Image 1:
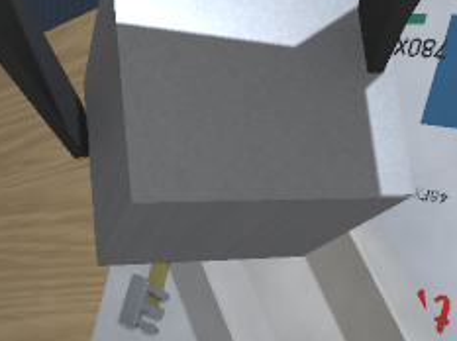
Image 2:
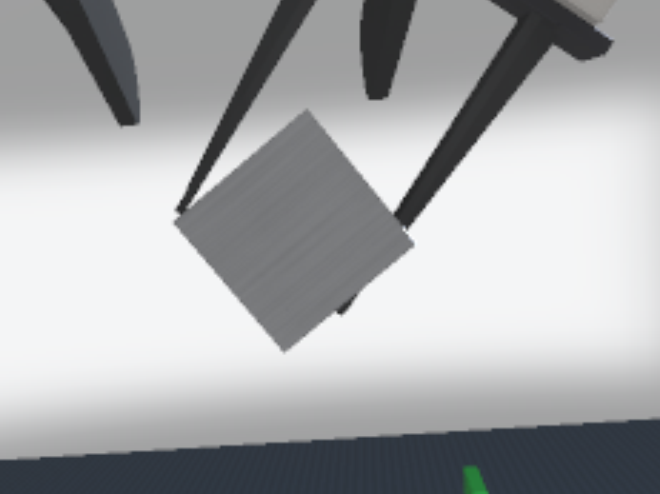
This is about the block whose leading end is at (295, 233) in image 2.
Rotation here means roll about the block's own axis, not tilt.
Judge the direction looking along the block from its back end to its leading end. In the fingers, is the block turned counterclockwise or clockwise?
Counterclockwise
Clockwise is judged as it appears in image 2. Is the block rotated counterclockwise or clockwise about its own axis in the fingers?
Clockwise
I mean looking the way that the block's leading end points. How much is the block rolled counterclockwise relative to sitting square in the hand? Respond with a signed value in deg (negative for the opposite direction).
+18
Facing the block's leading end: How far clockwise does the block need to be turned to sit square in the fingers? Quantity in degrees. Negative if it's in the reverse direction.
-18
